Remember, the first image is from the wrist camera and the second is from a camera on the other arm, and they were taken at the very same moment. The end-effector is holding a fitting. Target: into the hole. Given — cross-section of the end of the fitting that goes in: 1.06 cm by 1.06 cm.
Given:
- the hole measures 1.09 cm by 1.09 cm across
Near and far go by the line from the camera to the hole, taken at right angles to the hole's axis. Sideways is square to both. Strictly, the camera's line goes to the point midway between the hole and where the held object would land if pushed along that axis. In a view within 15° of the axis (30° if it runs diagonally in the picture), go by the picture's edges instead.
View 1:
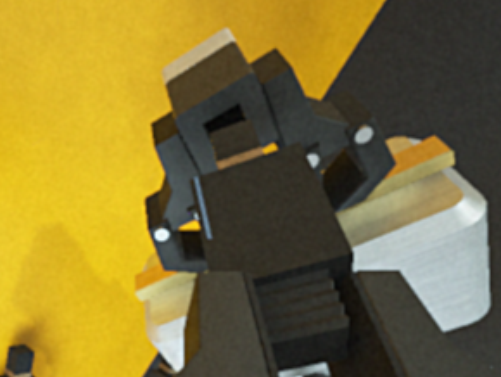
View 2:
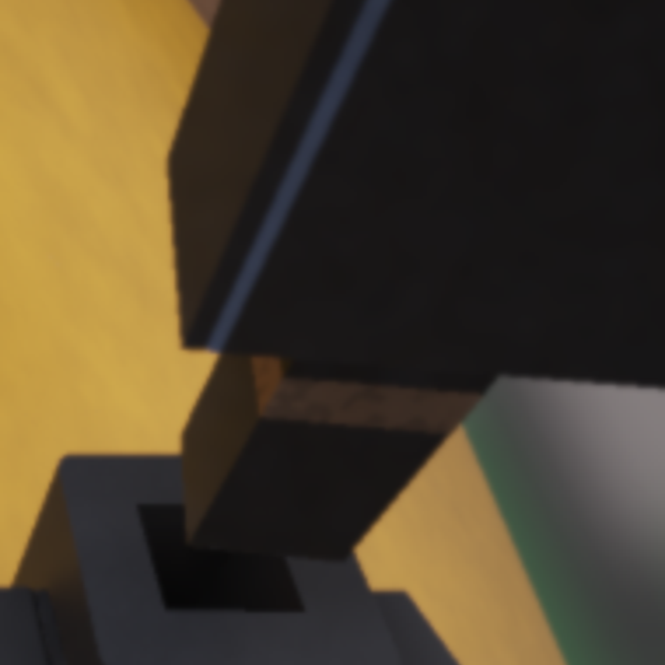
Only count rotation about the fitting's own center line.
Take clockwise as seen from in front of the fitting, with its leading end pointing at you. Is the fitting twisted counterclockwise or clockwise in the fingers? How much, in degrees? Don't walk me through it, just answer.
23 deg clockwise
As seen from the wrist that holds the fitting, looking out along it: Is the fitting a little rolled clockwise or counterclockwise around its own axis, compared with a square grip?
Counterclockwise
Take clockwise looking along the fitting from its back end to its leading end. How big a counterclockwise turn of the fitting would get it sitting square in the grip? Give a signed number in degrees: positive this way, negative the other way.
-23
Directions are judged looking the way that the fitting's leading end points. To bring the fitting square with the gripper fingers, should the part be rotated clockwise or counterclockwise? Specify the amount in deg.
23 deg clockwise
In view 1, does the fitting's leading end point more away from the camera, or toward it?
Away
